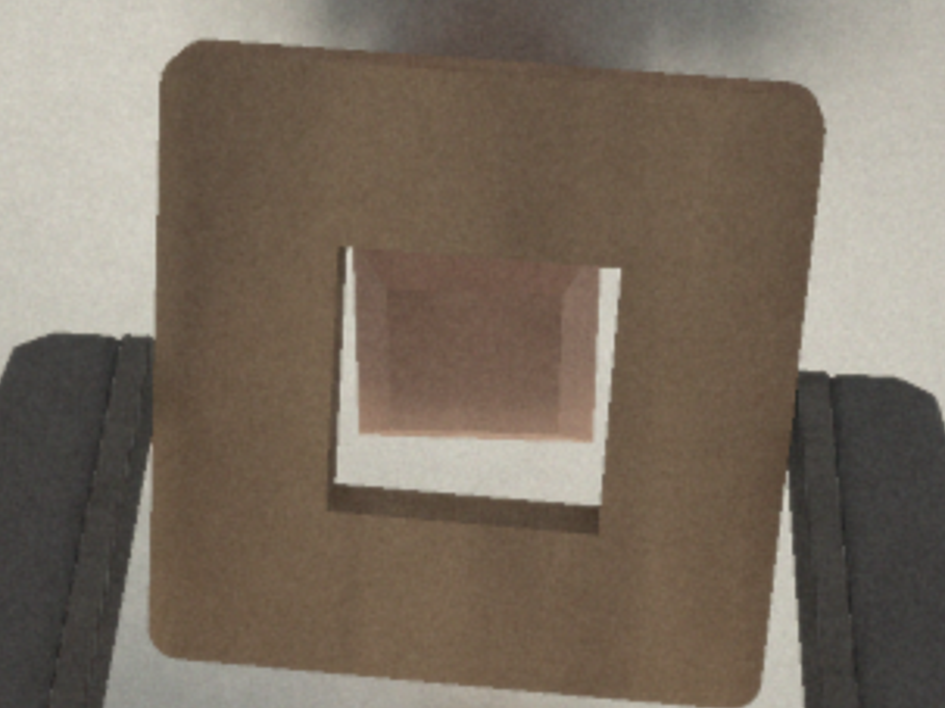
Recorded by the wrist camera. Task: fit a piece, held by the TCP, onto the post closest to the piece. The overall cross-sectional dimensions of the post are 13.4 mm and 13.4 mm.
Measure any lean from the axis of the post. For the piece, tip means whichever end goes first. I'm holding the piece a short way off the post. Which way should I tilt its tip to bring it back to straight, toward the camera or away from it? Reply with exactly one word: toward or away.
toward
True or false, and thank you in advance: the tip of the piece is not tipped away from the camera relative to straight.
False
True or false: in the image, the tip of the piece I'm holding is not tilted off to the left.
True
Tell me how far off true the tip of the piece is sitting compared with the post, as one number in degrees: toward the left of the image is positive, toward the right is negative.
-3°
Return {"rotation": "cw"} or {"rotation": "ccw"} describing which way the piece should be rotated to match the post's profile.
{"rotation": "ccw"}
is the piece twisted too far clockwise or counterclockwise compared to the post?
clockwise
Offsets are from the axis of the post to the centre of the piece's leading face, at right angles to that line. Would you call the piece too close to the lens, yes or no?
Yes
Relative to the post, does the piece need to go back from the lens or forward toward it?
Back from the lens, 4.4 mm.
